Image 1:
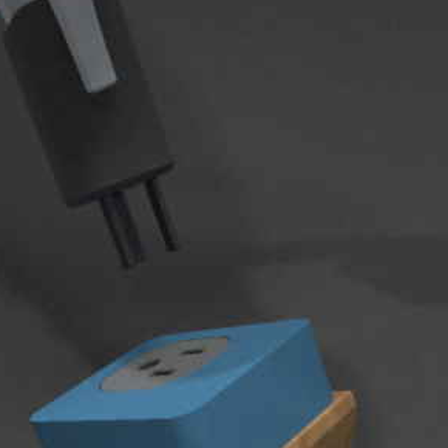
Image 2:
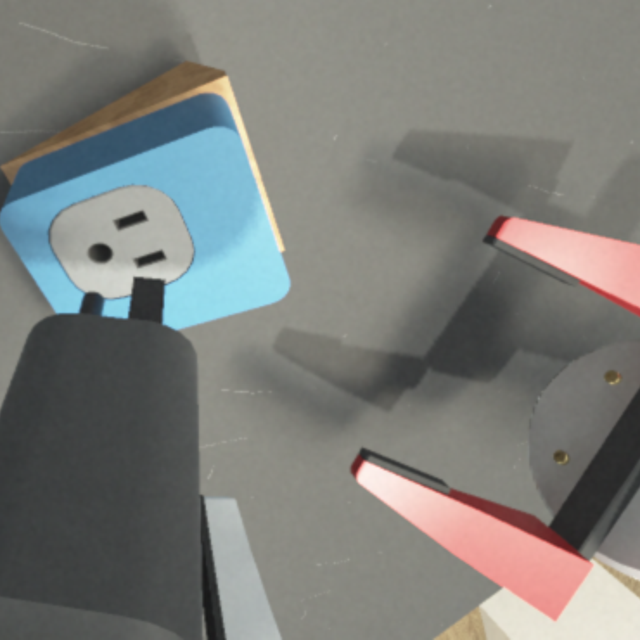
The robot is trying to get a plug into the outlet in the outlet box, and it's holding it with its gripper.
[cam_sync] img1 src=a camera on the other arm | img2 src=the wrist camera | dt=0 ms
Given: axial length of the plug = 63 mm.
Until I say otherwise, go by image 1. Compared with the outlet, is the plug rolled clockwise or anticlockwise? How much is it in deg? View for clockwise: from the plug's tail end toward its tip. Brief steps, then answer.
Across its tip, its midline runs from (121, 270) to (170, 250)
Matched to the outlet, that would run from (127, 269) to (164, 252)
So it's rolled about 26° clockwise
Answer: Clockwise, 26°
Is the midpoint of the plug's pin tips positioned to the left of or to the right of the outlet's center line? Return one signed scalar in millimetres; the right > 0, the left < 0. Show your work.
Tip at (146, 260), outlet at (163, 363)
Gap along the axis ≈ 26.9 mm
Pushed straight in, it lands at (182, 355)
Its miss has a component of 20.3 px to the right
Scale that way ≈ 3.75 px/mm
Offset = 20.3 / 3.75 = 5.4 mm
Answer: 5.4
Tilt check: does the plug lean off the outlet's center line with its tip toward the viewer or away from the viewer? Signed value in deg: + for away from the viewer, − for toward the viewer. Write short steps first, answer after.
If it were straight, the plug would be seen about 81° from end-on
It's seen about 86° from end-on
Its tail end leans 86 - 81 = 5° away from the viewer, so its tip points toward the viewer
Answer: -5
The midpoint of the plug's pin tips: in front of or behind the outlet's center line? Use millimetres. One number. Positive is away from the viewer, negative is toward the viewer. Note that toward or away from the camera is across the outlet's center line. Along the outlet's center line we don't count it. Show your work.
Image 1: tip at (146, 260), outlet at (163, 363)
Image 2: tip at (122, 302), outlet at (121, 246)
Let g be the gap along the axis, d the offset away from image 1's camera, and s the offset to the right in image 1
s ≈ 5.4 mm
In image 1 it looks 26.1 mm out along the axis: 0.97 g + 0.26 d = 26.1
In image 2 it looks 0.8 mm across the axis (right is positive): -0.96 d + 0.28 s = 0.8
Solving: g = 26.7 mm, d = 0.7 mm
Answer: 0.7
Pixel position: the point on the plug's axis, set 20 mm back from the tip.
(118, 184)
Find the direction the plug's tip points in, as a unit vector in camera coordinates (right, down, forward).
[0.34, 0.90, 0.25]
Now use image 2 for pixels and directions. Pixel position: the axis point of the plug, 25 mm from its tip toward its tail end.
(106, 397)
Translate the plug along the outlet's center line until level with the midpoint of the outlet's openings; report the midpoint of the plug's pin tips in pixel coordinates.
(125, 229)
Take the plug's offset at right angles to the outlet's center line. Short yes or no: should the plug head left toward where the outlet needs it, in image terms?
Yes
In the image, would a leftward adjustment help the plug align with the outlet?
Yes
